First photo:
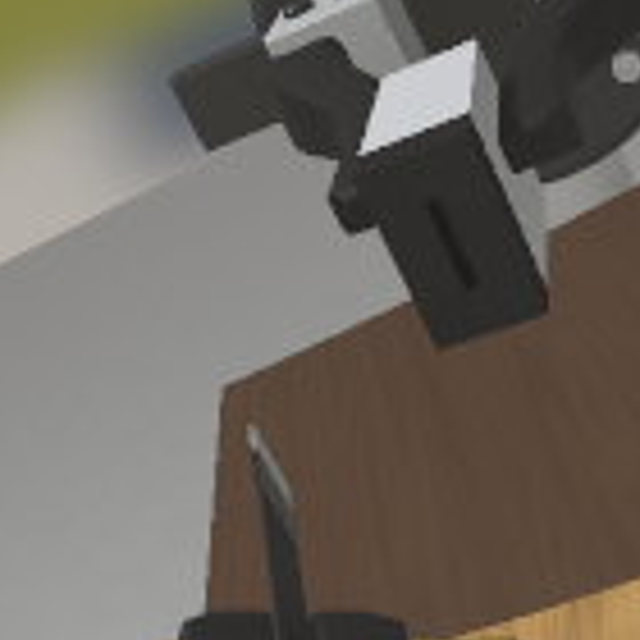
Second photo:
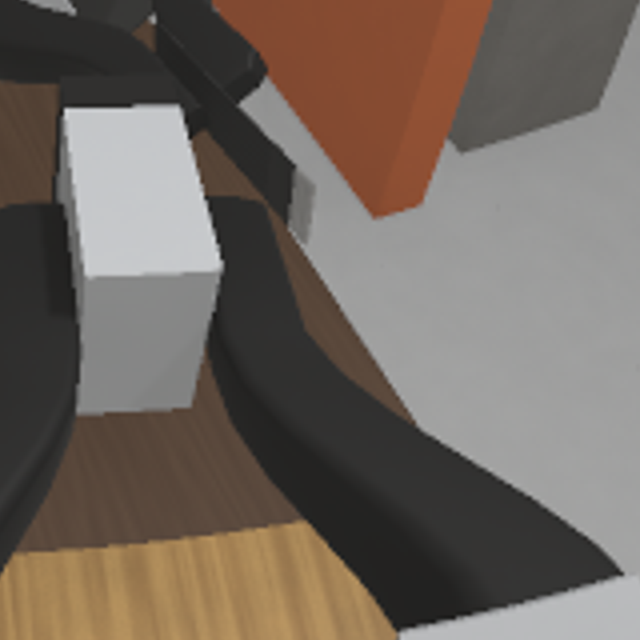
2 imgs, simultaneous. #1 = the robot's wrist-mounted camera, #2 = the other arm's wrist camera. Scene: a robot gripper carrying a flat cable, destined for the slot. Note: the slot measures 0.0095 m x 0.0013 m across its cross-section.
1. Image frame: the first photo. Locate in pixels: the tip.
[268, 457]
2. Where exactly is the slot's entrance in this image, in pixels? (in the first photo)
[452, 246]
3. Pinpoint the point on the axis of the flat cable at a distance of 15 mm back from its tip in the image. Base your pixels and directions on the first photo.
[282, 554]
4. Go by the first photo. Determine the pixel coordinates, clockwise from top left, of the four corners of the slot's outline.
[425, 205], [438, 200], [478, 287], [465, 292]
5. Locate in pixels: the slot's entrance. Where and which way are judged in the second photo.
[108, 149]
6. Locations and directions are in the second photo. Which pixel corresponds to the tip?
[310, 216]
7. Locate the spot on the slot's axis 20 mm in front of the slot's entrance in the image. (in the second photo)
[89, 42]
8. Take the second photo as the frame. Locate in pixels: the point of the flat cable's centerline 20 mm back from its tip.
[233, 132]
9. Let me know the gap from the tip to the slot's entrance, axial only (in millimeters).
2.4
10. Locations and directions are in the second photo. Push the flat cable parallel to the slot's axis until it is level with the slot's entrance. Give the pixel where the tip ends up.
[315, 230]
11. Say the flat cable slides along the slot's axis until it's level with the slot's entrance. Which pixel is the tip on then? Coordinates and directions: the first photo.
[273, 443]
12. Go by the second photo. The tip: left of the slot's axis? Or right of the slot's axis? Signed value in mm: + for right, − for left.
+19.4
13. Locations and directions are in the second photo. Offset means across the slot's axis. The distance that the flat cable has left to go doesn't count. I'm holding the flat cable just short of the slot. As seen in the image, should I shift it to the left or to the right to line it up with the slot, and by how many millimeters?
To the left, 19.4 mm
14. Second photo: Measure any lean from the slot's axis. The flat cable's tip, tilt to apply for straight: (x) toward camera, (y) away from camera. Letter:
y
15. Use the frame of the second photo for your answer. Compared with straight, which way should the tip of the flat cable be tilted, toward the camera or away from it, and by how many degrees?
Away from the camera, 2°
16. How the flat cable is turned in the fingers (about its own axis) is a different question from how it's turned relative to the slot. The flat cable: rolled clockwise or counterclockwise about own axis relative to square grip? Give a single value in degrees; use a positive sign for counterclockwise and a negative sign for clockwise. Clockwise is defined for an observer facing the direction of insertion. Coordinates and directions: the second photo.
+30
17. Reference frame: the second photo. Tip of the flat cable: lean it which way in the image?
Left
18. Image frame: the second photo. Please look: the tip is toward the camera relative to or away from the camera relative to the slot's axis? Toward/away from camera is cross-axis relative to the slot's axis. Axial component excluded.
Away
